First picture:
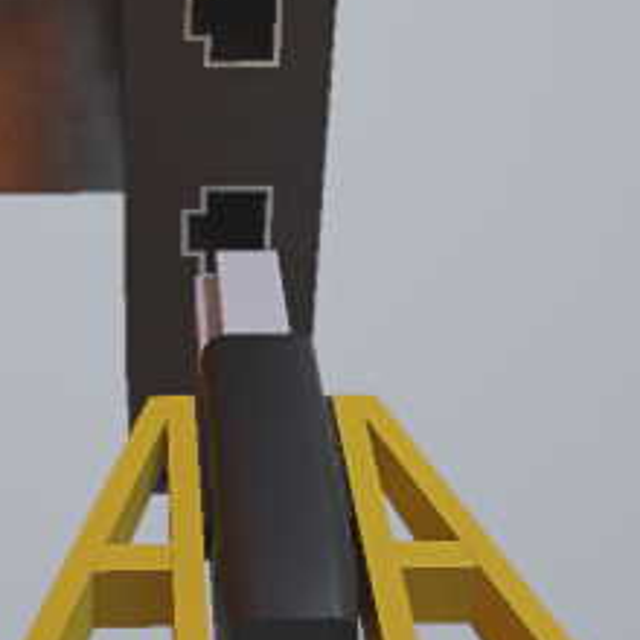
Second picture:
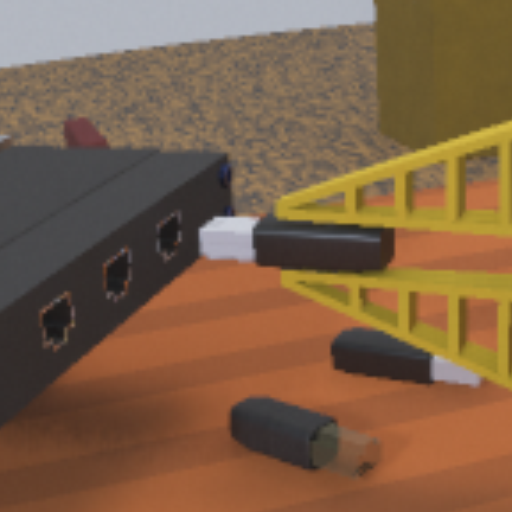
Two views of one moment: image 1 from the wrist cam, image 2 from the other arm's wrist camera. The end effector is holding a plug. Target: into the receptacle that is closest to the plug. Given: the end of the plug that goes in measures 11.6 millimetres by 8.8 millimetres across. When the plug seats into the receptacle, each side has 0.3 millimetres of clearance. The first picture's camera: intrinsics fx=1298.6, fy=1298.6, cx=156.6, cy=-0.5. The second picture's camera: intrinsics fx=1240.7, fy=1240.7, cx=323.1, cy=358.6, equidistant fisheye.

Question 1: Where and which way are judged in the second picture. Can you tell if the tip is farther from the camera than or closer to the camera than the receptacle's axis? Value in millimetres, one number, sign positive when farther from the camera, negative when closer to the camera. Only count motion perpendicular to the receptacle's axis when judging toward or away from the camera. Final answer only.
0
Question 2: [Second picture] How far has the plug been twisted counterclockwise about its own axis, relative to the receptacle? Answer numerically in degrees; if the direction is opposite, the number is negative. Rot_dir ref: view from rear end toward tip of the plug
0
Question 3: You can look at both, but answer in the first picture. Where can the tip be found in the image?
(244, 291)
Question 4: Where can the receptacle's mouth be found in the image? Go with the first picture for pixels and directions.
(235, 232)
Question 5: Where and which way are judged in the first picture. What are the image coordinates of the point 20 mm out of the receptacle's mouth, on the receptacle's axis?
(248, 345)
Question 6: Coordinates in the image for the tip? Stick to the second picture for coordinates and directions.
(208, 235)
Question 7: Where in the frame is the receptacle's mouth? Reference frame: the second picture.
(169, 233)
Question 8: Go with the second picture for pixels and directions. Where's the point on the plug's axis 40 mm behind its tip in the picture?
(357, 243)
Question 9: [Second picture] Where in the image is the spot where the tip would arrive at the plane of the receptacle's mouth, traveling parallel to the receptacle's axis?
(168, 232)
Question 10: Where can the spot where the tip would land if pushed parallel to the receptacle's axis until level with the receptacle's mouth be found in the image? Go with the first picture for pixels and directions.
(237, 231)
